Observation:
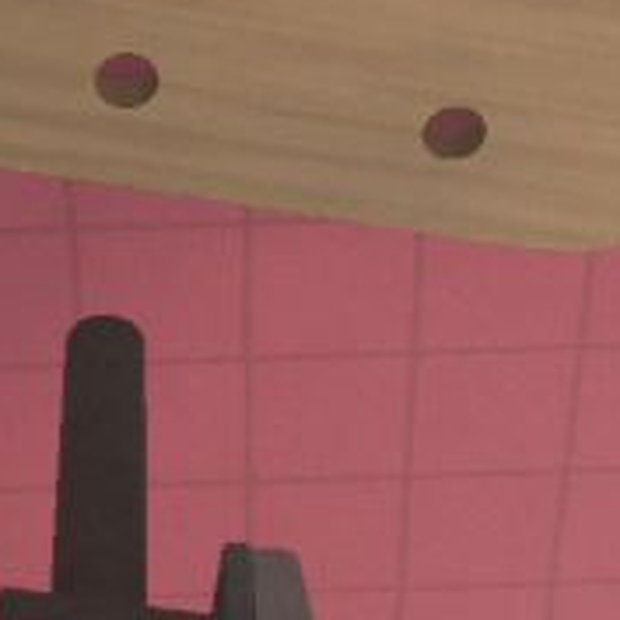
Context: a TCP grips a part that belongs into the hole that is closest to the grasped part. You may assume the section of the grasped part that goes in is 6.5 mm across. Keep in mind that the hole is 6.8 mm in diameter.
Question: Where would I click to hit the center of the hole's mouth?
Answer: (126, 81)
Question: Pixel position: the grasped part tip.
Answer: (105, 338)
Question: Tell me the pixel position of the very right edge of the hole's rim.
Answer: (159, 81)
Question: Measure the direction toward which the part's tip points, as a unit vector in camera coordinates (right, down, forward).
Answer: [0.00, -0.50, 0.87]
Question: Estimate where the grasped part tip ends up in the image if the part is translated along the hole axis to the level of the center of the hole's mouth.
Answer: (109, 80)
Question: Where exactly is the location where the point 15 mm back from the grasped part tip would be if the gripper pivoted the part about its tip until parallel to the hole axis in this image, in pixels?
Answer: (103, 470)
